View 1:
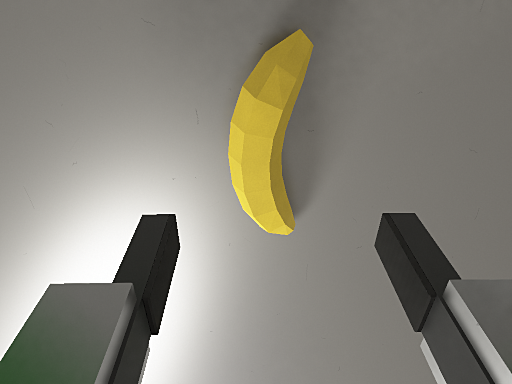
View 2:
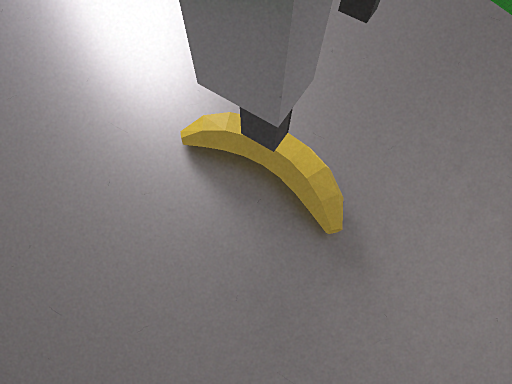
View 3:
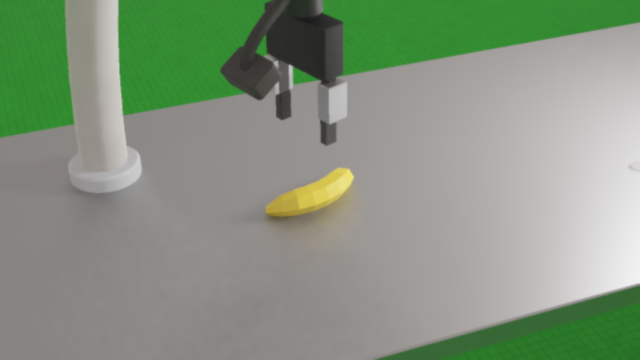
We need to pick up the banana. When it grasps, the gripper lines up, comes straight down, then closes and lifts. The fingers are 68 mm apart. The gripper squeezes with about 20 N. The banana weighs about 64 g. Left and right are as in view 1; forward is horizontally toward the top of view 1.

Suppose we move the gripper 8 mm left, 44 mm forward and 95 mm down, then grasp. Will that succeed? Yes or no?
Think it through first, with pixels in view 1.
Open fingertips: (184, 43) and (318, 44)
Their height above the table: 12 mm
Way in: clear.
The fingers overlap it by 10 mm from their tips.
They meet a corner or a slope.
That's too steep for friction to hold.
Answer: No

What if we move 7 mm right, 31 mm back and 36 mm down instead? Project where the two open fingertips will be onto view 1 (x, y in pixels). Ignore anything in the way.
(214, 233) and (356, 232)

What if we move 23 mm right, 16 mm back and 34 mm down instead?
(246, 210) and (397, 209)

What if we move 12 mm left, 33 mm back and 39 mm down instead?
(176, 232) and (315, 231)

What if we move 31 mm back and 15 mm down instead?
(193, 265) and (352, 264)
